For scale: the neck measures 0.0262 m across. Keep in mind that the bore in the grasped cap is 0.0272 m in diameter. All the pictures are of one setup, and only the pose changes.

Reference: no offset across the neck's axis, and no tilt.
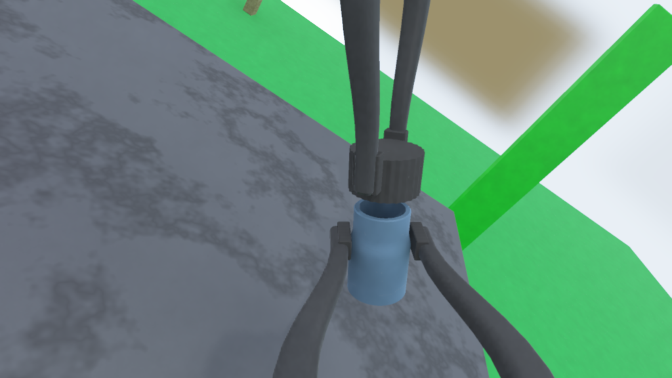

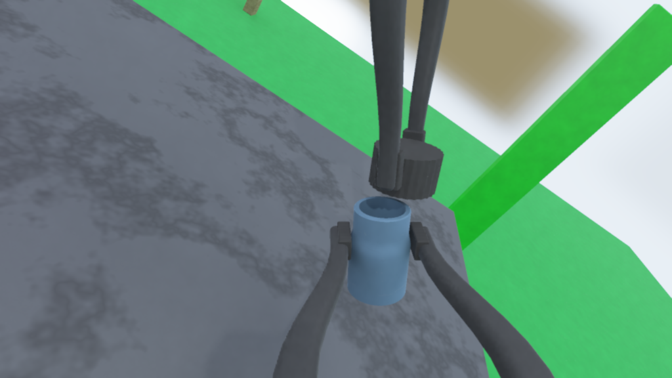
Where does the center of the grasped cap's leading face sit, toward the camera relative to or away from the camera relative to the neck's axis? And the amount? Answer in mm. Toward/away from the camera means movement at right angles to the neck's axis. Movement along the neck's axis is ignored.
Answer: Away, 14 mm

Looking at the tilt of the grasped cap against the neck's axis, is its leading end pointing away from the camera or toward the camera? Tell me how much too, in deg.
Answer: Away, 1°

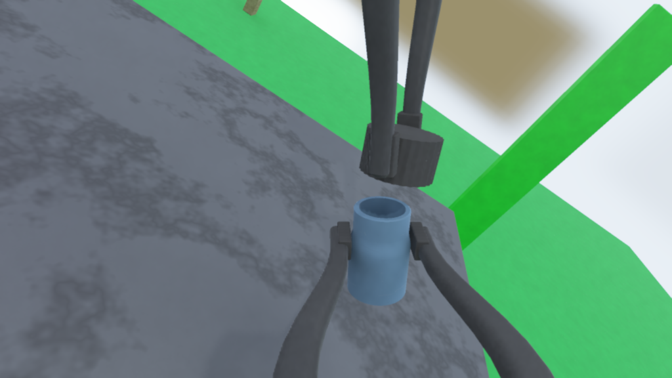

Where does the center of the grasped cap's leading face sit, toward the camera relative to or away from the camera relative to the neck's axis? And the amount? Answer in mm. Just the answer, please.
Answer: Toward, 3 mm

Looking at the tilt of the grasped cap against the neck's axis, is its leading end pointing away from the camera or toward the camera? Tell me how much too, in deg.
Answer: Toward, 4°
